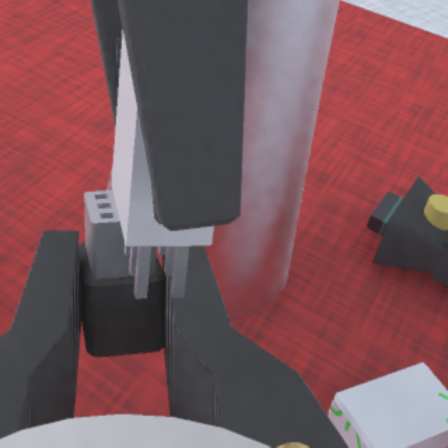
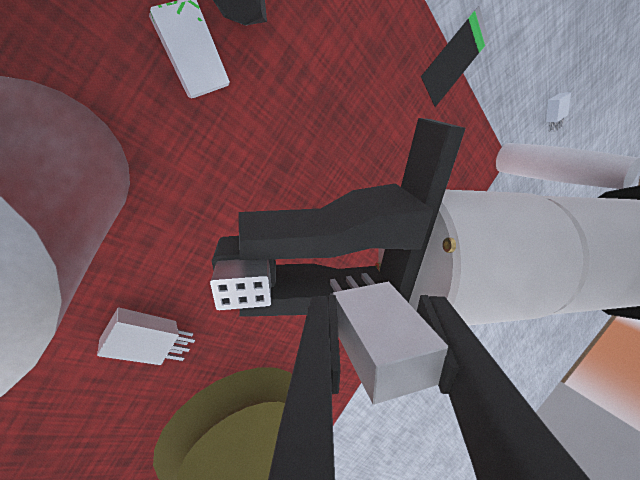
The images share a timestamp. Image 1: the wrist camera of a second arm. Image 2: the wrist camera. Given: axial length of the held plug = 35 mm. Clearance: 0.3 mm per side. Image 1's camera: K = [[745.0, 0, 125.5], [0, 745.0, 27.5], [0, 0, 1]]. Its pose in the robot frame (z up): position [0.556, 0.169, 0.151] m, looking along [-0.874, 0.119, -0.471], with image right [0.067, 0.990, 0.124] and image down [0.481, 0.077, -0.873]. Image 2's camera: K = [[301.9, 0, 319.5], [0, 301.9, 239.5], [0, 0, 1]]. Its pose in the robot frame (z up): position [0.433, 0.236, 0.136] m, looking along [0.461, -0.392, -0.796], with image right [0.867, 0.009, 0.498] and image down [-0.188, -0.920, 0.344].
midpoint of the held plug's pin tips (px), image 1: (152, 272)
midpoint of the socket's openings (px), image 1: (118, 204)
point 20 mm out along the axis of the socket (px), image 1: (115, 97)
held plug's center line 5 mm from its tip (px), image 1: (155, 241)
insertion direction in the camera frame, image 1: [0.02, 0.99, 0.11]
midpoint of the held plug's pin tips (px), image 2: (348, 285)
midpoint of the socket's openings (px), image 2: (241, 293)
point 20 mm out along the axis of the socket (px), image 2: (233, 346)
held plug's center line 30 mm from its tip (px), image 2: (399, 359)
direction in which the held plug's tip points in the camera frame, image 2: [-0.29, -0.41, 0.87]
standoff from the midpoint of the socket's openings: 1.4 mm
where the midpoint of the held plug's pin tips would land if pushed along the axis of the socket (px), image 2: (347, 282)
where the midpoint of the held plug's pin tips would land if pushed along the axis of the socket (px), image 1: (152, 281)

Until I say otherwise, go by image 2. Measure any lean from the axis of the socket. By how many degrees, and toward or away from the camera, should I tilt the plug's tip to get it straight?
4 degrees, toward the camera.

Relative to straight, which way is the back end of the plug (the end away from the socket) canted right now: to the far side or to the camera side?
Camera side

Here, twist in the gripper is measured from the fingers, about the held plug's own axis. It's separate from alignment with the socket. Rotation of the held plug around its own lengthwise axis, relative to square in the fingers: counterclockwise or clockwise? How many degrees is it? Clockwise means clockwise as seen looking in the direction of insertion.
counterclockwise, 1 deg

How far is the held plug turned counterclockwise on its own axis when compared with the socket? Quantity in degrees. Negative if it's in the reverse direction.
0

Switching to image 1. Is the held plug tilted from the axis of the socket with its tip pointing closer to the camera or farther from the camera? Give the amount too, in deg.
farther, 9 deg
